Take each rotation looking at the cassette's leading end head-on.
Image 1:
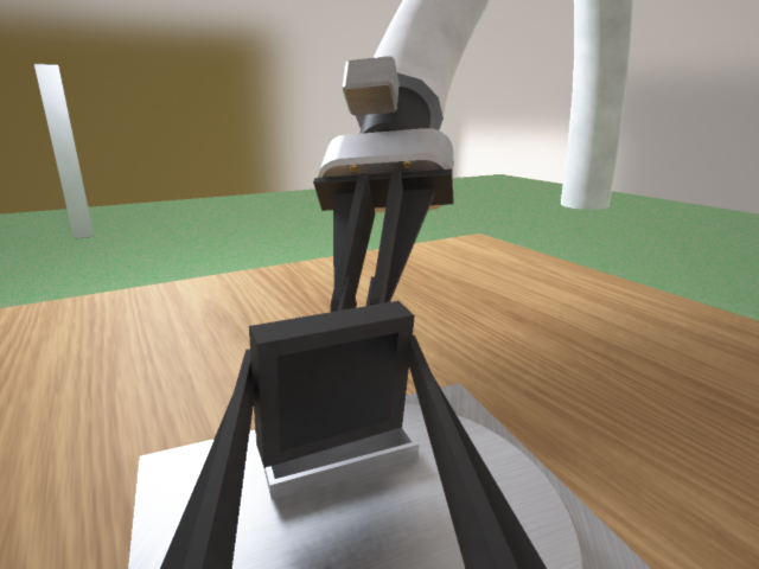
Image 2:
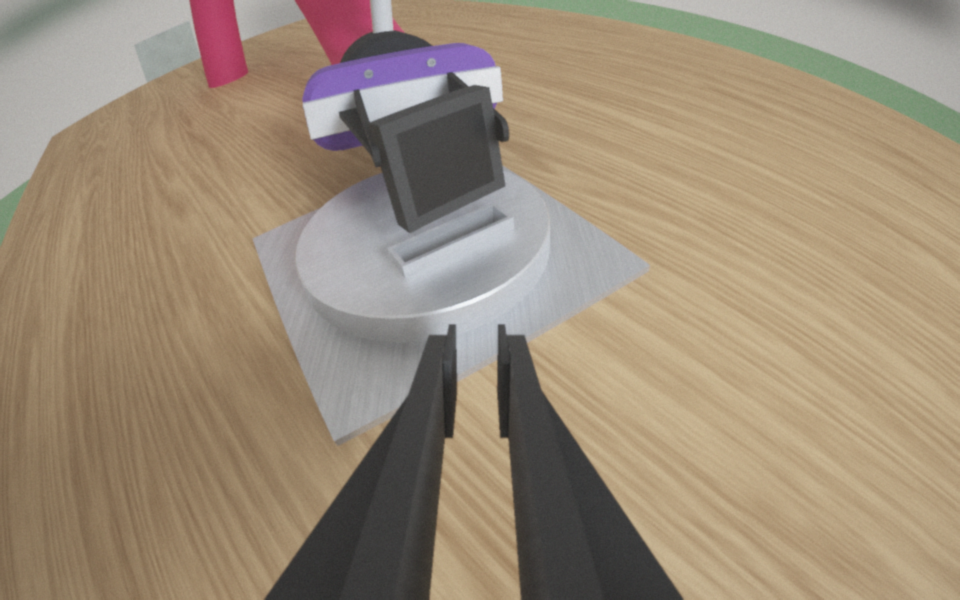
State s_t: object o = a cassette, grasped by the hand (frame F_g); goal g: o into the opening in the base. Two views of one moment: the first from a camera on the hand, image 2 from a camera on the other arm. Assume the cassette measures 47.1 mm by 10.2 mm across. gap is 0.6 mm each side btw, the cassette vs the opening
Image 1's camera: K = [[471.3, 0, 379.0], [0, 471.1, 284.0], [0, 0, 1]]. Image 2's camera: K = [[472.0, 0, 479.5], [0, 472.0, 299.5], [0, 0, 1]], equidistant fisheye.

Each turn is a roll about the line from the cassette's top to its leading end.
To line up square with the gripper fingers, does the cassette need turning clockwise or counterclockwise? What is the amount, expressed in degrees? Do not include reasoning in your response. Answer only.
18 degrees counterclockwise

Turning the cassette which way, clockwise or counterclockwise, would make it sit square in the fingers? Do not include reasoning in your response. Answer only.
Counterclockwise
